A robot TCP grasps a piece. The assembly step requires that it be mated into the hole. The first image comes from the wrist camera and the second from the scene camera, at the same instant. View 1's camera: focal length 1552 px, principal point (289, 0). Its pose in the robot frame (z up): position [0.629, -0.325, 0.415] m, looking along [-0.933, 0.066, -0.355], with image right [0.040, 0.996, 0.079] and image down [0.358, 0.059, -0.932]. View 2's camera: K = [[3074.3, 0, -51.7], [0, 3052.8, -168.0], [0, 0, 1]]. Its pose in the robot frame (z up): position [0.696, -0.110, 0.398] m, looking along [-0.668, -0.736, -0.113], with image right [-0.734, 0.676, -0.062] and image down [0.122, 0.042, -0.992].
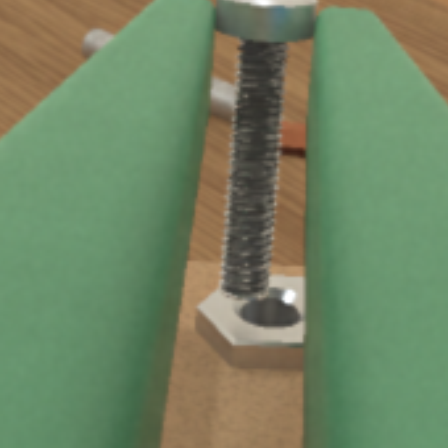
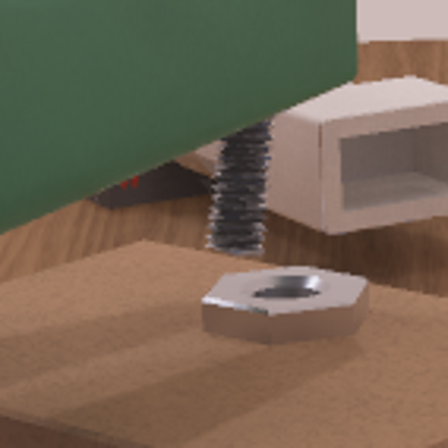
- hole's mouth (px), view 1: (270, 307)
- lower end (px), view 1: (243, 292)
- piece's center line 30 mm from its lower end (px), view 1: (263, 39)
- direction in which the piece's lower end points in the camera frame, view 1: [-0.08, 0.98, 0.16]
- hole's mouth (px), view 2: (285, 287)
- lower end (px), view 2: (234, 251)
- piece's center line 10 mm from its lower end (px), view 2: (244, 153)
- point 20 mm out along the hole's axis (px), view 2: (275, 93)
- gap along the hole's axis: 4 mm
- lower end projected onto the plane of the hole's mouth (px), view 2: (236, 289)
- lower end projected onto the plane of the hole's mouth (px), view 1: (241, 321)
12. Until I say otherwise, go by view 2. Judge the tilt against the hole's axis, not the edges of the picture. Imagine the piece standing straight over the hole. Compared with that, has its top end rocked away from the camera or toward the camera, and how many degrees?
Away from the camera, 8 degrees.
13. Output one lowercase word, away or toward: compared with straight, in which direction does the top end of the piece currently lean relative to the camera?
away
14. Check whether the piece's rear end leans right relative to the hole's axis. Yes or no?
yes
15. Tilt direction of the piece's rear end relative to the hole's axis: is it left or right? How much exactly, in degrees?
right, 8°
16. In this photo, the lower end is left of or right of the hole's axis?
left
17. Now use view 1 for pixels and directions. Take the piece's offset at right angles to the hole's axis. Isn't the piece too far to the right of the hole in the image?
No
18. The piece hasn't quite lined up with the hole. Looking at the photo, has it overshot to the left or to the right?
It has overshot to the left.
